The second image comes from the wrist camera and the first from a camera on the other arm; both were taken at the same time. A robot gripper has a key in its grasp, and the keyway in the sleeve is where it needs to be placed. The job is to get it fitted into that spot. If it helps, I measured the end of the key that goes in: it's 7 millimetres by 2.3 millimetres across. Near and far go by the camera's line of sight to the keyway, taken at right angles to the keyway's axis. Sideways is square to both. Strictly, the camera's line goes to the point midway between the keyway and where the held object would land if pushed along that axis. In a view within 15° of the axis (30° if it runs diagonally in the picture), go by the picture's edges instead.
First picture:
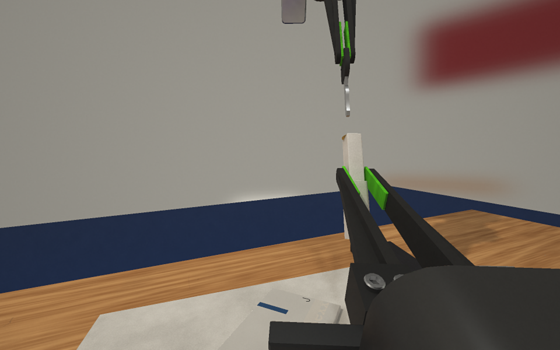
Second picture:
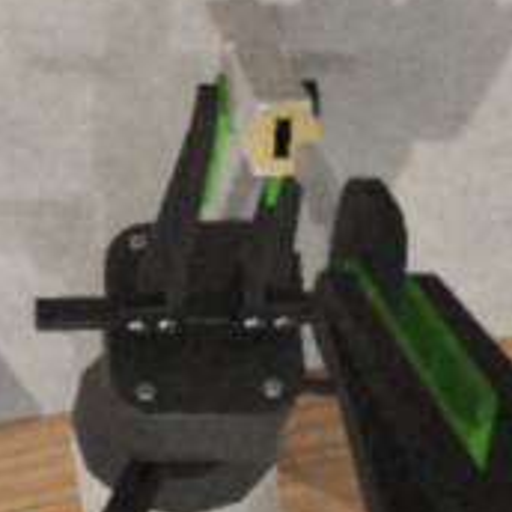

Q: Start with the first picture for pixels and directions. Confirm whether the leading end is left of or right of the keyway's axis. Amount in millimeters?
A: 1.5 mm left
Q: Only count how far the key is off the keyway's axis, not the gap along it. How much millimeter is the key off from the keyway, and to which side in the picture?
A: 1.5 mm to the left
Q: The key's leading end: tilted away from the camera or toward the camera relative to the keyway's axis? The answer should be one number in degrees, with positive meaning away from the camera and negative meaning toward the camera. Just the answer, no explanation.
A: 0
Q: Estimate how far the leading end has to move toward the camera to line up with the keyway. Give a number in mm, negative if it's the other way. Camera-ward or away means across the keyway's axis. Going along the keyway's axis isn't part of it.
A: 3.5
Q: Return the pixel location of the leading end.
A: (347, 116)
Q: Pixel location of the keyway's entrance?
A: (351, 137)
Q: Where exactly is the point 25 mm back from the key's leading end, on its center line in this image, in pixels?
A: (346, 86)
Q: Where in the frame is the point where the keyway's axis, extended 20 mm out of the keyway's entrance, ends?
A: (349, 111)
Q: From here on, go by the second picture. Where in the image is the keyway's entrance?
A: (282, 138)
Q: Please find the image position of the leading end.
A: (300, 156)
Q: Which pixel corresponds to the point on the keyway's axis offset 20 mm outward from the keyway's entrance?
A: (303, 180)
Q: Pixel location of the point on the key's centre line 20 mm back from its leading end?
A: (326, 204)
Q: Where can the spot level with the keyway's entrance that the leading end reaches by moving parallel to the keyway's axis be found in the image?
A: (280, 117)
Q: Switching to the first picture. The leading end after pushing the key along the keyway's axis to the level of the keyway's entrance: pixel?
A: (349, 139)
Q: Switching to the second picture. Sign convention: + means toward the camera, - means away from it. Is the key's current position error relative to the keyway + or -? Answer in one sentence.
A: The error is +.
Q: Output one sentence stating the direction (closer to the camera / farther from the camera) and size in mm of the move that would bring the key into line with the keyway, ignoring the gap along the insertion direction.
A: Move it 3.6 mm farther from the camera.
